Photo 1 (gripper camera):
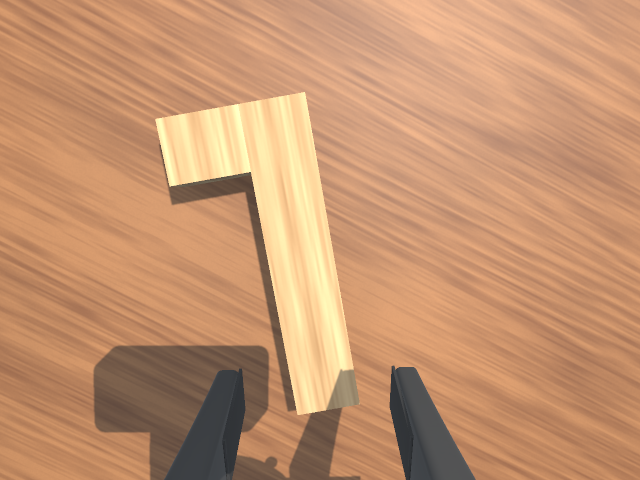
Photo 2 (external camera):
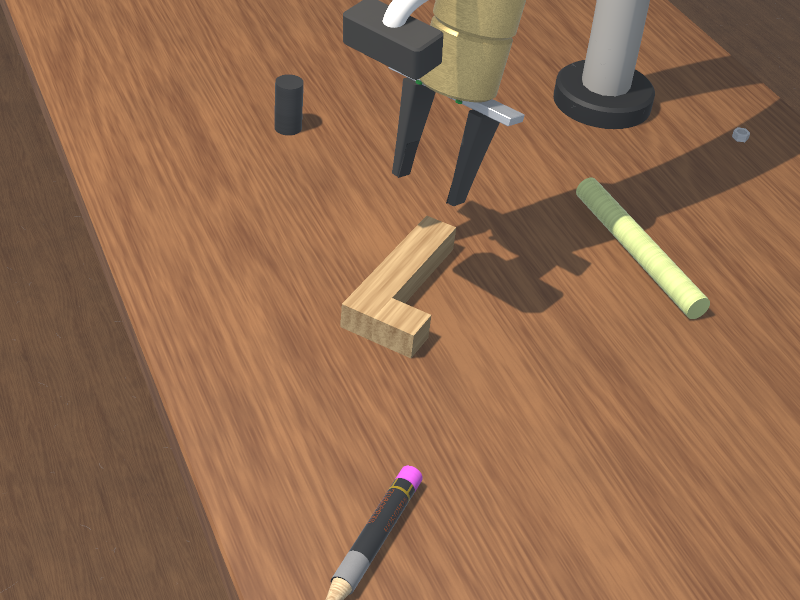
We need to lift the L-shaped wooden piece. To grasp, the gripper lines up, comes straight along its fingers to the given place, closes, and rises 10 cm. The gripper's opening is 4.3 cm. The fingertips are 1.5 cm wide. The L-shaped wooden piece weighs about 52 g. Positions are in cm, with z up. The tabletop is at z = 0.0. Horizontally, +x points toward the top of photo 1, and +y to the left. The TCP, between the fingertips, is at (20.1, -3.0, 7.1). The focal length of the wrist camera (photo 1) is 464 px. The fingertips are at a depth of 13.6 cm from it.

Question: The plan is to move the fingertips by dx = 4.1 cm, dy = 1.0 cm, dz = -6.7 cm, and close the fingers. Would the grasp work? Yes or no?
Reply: Yes

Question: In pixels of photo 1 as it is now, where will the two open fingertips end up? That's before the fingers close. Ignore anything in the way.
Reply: (242, 229) and (343, 228)
